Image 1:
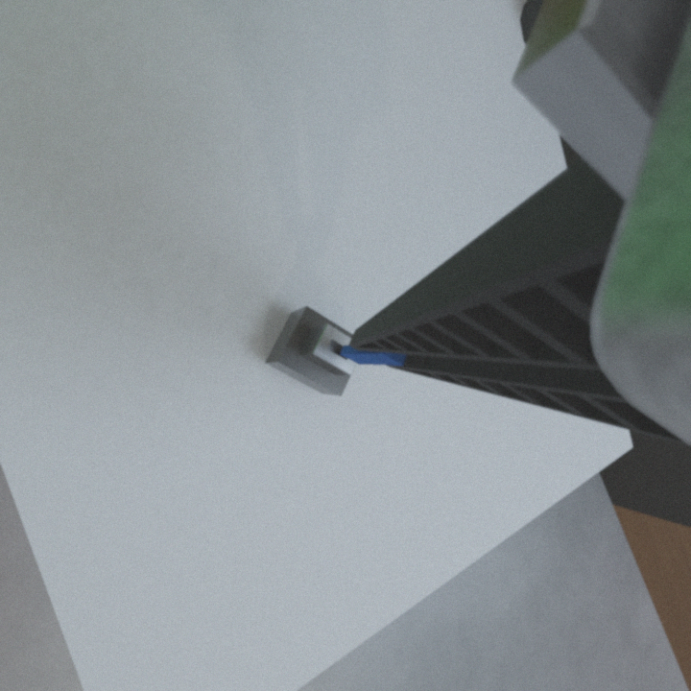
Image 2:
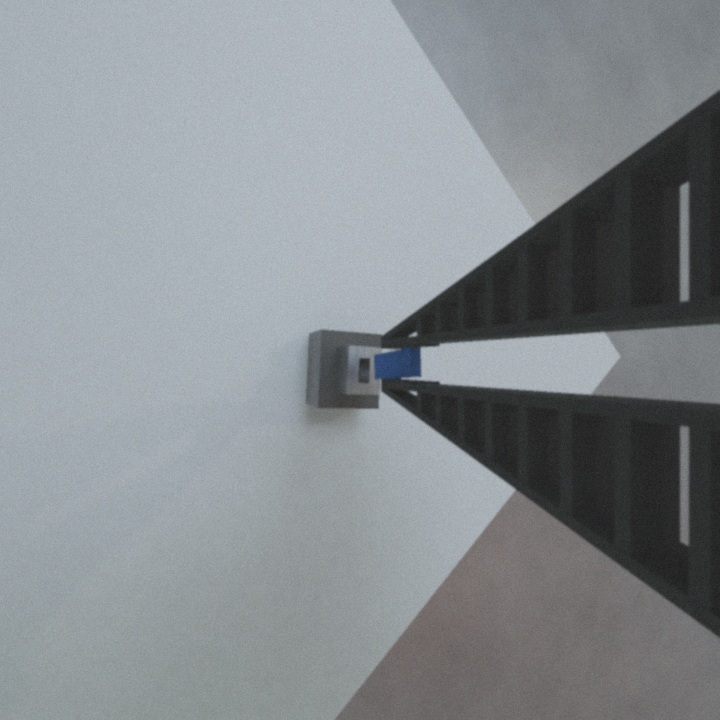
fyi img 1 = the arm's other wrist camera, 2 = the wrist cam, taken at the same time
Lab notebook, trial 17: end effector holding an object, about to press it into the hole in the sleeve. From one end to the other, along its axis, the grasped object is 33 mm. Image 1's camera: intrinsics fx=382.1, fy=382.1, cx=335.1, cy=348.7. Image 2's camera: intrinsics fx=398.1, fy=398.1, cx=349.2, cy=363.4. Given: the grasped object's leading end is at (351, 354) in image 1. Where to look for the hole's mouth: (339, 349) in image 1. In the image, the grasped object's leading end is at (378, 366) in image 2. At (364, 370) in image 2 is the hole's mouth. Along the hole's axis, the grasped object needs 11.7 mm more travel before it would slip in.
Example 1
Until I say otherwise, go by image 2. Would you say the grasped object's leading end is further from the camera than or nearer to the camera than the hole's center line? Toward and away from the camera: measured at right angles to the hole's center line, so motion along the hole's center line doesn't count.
further

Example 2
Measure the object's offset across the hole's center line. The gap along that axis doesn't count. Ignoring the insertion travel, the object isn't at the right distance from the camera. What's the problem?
It's too far from the camera.

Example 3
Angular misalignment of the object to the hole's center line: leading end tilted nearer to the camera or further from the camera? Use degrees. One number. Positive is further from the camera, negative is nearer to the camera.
0

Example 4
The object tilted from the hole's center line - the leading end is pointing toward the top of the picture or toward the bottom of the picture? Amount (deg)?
3° down

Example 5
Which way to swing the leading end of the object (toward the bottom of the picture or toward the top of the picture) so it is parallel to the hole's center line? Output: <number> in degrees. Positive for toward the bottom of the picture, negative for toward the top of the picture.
-3

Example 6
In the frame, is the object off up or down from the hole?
up

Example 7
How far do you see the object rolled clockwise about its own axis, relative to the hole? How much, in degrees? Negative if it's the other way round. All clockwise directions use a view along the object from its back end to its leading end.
-3

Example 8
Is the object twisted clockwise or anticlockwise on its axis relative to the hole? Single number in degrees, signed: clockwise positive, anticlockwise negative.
-3
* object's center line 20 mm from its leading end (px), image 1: (375, 354)
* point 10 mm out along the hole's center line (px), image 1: (348, 348)
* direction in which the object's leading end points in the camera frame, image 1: [-0.46, 0.02, 0.89]
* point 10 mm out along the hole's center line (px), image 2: (372, 370)
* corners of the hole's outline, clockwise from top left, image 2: (359, 357), (370, 358), (369, 383), (358, 383)
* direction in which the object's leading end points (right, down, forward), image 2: [-0.34, 0.06, 0.94]
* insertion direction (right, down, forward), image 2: [-0.34, 0.00, 0.94]
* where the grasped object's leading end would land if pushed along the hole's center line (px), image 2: (369, 366)
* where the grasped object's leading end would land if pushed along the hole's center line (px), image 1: (340, 355)

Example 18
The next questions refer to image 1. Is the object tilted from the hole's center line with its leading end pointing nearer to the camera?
yes

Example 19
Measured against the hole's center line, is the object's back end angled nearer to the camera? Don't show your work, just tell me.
no
